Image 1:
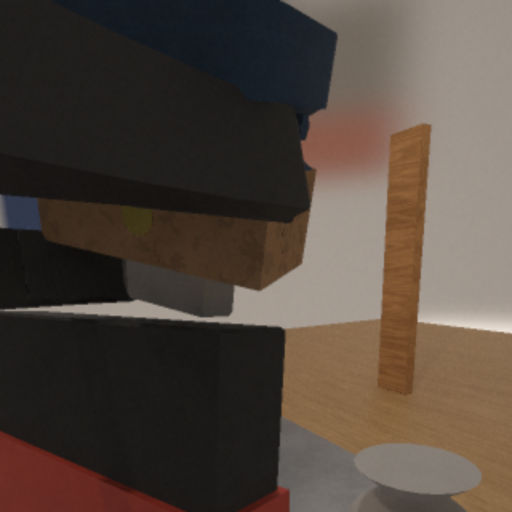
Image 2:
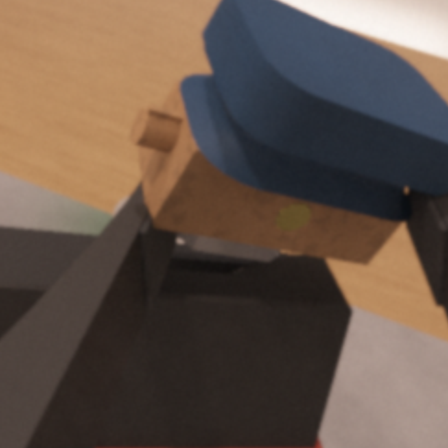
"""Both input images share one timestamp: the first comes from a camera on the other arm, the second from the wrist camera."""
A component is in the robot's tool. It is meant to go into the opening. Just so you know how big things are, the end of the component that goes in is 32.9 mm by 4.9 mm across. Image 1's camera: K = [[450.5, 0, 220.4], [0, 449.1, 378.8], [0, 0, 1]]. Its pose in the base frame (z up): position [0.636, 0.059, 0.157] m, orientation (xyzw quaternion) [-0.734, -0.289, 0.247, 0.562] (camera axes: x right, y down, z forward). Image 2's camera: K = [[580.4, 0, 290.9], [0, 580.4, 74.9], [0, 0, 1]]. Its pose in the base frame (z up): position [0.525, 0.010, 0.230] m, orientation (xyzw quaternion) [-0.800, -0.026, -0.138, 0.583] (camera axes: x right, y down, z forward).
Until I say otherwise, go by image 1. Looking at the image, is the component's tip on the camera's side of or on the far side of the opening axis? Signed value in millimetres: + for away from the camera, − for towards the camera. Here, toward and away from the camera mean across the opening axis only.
-7.9

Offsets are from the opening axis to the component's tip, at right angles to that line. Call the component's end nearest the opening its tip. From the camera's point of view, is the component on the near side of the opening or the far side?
The near side.

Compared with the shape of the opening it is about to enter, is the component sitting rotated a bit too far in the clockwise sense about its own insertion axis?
No

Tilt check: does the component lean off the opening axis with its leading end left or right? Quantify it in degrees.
Right, 1.0°

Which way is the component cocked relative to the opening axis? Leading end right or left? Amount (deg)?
Right, 1.0°

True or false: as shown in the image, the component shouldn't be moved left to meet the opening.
False

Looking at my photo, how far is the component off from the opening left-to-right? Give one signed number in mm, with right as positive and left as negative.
+7.6 mm

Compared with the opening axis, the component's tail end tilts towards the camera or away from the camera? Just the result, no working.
Towards
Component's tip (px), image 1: (169, 304)
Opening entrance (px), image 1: (139, 319)
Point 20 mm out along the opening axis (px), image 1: (139, 241)
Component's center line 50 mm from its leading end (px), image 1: (170, 61)
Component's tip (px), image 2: (230, 248)
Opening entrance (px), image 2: (181, 260)
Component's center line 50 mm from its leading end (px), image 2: (342, 87)
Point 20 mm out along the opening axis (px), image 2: (198, 183)
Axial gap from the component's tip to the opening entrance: 4.2 mm
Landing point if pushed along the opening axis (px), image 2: (226, 263)
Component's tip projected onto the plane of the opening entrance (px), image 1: (169, 321)
